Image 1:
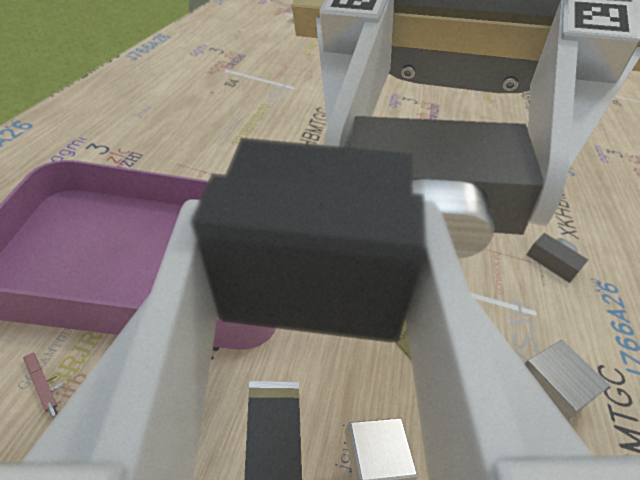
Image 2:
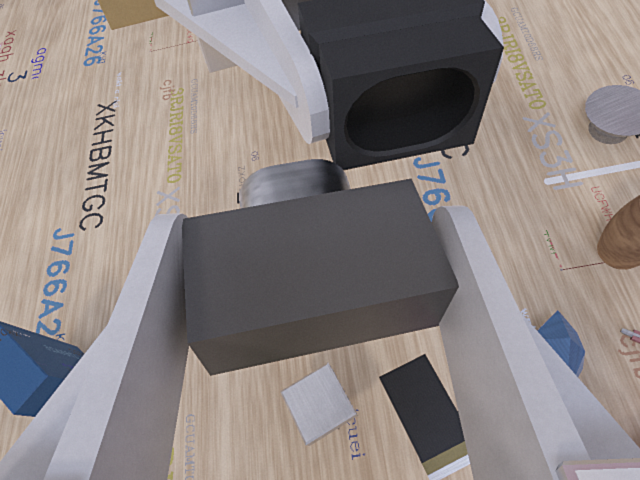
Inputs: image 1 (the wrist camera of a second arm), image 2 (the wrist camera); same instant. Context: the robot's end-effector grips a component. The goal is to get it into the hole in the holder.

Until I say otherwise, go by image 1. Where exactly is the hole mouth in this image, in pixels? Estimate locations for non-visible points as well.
[324, 193]
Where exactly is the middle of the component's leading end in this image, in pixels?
[439, 236]
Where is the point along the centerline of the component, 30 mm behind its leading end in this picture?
[433, 150]
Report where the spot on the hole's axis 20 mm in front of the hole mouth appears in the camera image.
[335, 133]
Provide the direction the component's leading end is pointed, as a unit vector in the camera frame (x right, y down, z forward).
[-0.13, 0.73, -0.67]
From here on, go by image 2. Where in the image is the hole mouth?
[411, 115]
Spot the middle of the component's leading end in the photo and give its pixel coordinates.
[293, 186]
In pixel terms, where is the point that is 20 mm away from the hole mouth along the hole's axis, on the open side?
[451, 195]
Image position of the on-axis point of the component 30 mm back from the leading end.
[325, 321]
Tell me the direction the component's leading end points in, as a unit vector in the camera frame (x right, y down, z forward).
[-0.22, -0.80, 0.56]
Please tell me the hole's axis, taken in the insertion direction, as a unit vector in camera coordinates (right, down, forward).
[-0.22, -0.80, 0.56]
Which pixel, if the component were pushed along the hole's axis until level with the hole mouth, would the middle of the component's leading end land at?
[291, 179]
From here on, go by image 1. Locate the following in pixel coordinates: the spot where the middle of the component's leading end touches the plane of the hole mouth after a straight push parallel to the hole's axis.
[440, 243]
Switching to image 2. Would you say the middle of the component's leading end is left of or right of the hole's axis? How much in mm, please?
left, 26.5 mm
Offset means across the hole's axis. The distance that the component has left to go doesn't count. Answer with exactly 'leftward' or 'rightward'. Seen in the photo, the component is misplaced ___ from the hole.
leftward
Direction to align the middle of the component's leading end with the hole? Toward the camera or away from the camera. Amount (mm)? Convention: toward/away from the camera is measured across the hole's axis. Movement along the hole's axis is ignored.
toward, 4.7 mm
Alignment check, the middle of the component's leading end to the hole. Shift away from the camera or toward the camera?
toward
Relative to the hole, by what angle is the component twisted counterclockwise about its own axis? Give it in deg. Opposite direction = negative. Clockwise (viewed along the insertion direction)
-3
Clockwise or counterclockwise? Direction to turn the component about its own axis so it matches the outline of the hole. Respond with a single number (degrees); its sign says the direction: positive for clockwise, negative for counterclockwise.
-3
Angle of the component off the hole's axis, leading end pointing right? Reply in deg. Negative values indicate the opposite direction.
0
